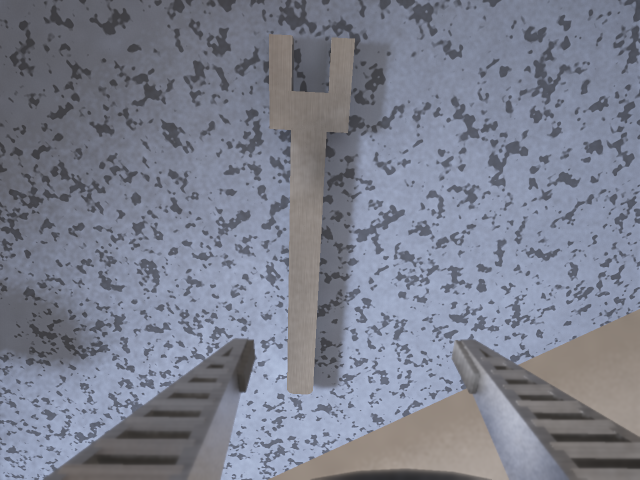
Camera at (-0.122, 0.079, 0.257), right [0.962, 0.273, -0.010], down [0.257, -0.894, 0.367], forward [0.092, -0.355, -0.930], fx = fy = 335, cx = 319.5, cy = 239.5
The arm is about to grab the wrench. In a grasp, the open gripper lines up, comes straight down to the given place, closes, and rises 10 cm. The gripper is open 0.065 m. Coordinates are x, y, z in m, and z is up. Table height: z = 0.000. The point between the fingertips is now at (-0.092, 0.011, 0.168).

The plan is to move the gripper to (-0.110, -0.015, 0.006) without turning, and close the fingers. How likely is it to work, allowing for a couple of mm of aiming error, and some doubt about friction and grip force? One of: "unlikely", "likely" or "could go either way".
likely

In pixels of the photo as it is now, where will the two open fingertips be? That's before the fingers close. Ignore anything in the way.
(265, 233) and (346, 233)

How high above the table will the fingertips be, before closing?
0.006 m

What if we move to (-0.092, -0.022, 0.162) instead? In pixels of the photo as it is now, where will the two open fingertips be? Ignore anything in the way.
(240, 405) and (412, 406)

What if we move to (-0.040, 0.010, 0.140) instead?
(388, 333) and (543, 333)

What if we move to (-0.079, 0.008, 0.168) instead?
(290, 363) and (484, 364)

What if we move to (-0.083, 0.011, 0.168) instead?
(281, 354) and (477, 355)
